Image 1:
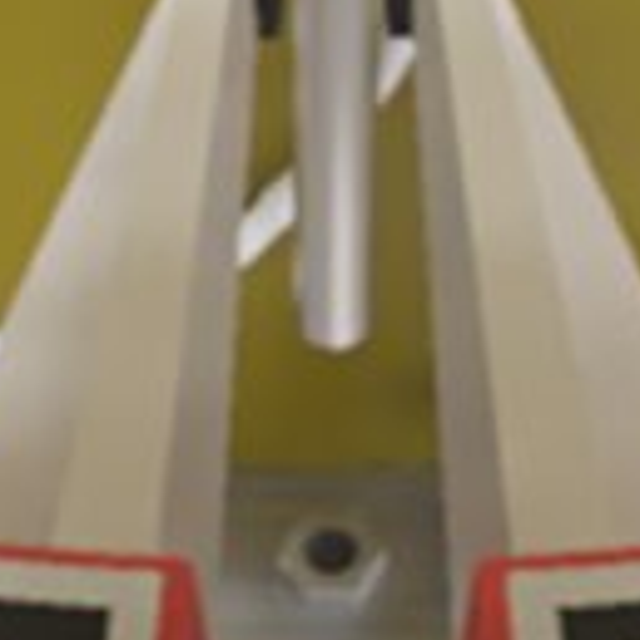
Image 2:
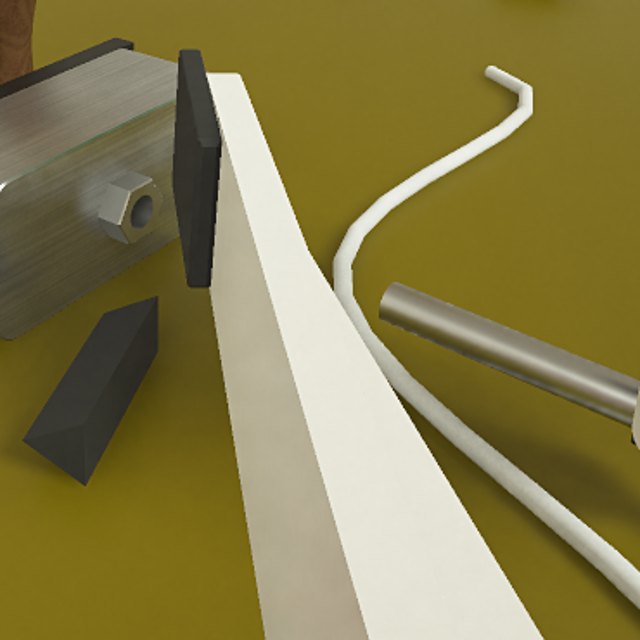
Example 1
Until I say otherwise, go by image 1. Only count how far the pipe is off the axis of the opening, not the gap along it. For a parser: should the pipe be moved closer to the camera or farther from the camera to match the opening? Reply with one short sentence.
It should be moved farther from the camera.
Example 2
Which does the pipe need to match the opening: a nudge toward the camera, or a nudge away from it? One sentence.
It needs a nudge away from the camera.
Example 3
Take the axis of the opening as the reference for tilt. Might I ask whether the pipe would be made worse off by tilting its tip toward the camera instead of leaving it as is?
Yes
